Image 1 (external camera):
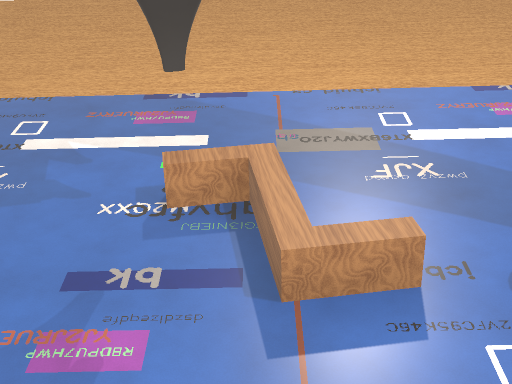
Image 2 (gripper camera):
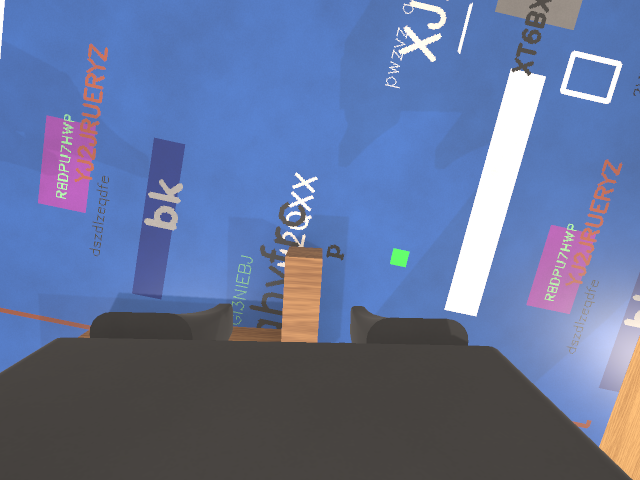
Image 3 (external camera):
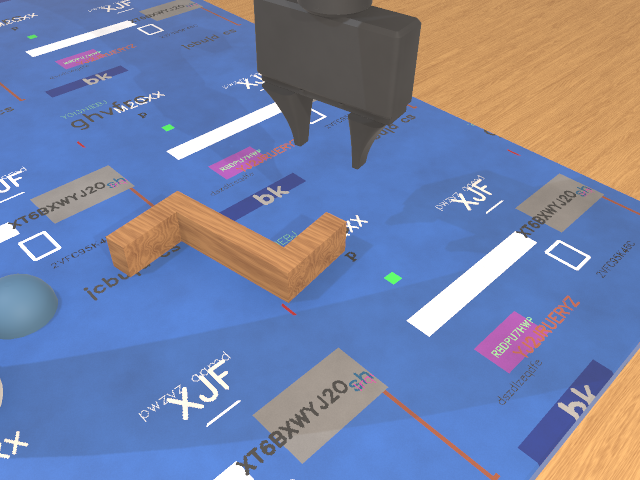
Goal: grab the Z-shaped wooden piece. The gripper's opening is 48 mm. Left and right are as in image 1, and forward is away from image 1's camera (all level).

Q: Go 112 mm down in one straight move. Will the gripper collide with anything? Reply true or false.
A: true
